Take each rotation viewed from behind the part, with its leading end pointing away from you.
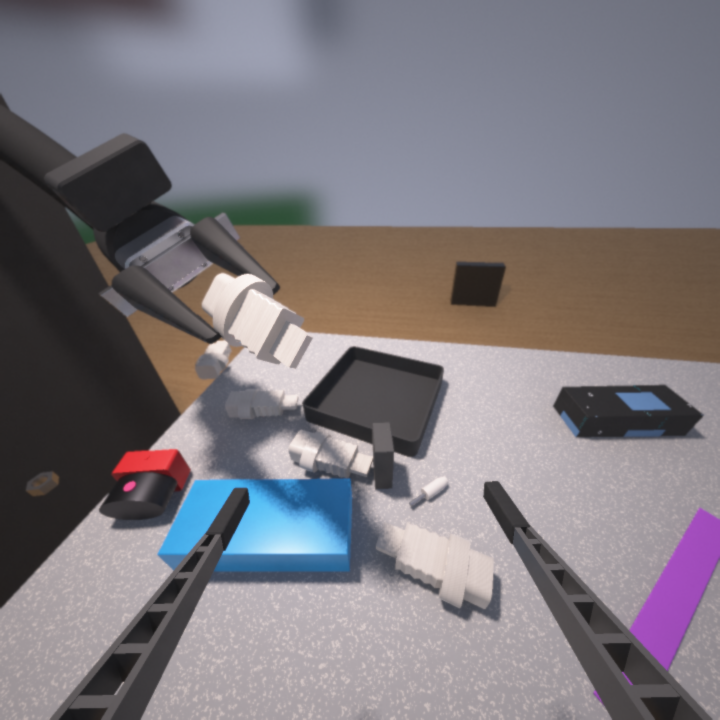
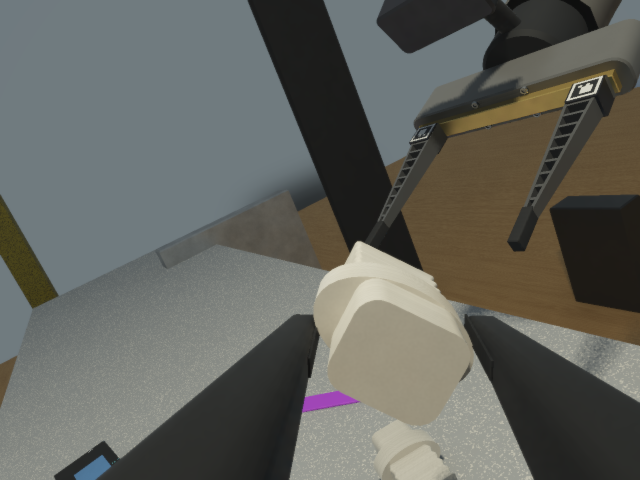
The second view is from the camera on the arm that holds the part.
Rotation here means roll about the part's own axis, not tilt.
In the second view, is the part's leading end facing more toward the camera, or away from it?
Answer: Away

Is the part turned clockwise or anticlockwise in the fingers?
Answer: Clockwise
